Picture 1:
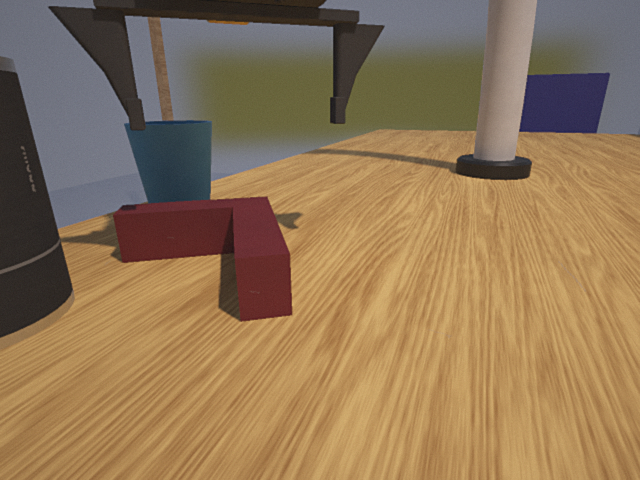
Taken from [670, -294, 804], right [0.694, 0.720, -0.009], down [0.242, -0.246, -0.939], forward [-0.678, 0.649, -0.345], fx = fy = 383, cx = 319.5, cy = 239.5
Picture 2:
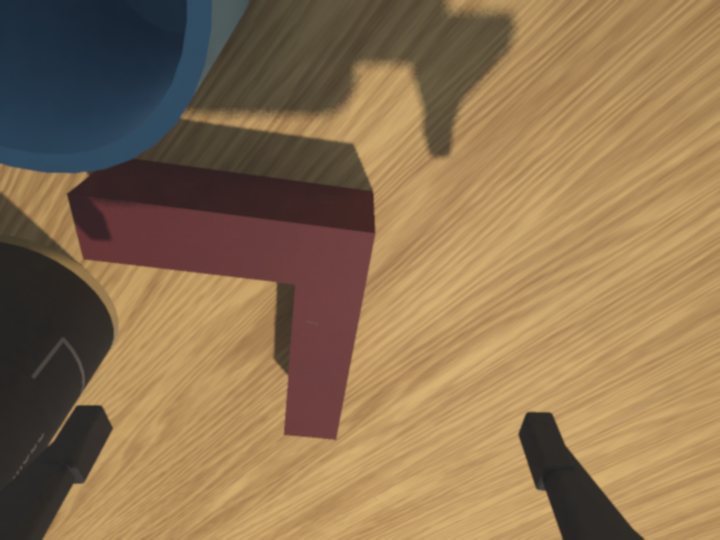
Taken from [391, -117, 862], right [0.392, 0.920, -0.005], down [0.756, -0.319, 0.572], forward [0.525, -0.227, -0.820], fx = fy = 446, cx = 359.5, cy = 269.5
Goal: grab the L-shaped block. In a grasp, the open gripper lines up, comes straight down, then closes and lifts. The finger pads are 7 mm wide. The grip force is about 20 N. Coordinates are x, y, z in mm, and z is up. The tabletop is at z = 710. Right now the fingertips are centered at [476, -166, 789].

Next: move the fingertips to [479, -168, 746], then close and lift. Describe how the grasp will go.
The fingers miss it, and close on air.

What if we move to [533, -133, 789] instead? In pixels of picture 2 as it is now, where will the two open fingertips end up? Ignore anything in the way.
[321, 499] and [664, 504]

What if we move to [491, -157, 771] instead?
[192, 386] and [541, 391]

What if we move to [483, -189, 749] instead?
[125, 348] and [427, 353]
